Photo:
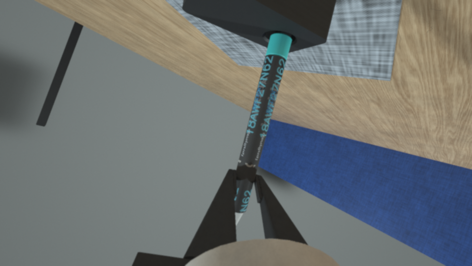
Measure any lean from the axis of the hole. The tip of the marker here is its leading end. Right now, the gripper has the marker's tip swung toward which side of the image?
Right
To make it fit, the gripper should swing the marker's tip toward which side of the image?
Left
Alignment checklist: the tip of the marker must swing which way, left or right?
left
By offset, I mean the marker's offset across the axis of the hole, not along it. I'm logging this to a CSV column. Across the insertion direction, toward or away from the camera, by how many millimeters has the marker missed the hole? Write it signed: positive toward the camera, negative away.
4.2
